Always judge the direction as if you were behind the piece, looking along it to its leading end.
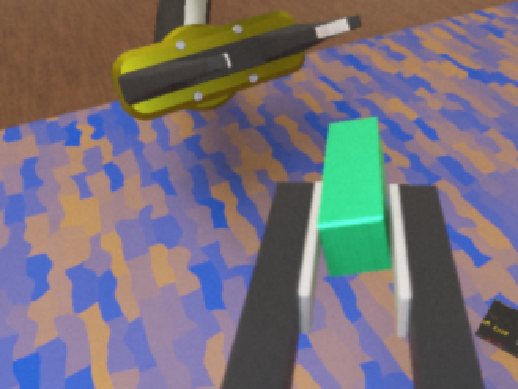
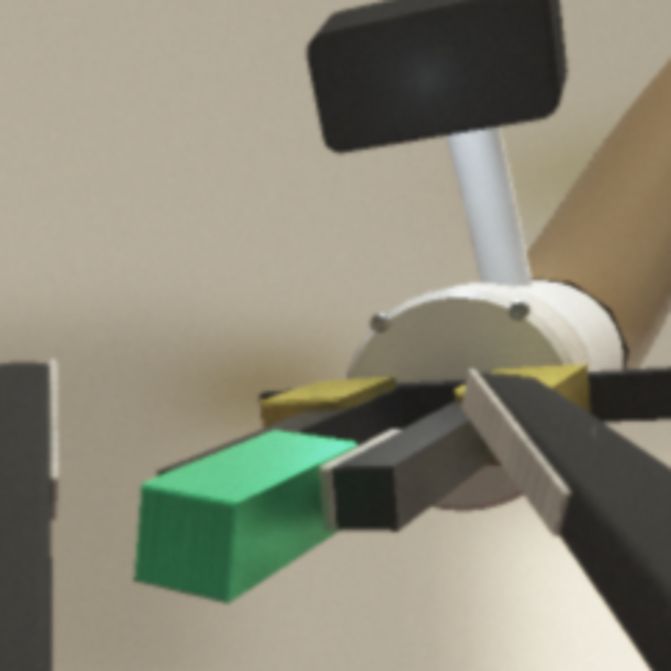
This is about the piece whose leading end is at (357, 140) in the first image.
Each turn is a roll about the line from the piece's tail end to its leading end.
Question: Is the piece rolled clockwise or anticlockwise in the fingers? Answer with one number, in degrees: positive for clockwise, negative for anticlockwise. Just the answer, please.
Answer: -10.9
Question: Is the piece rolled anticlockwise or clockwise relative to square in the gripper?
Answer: anticlockwise
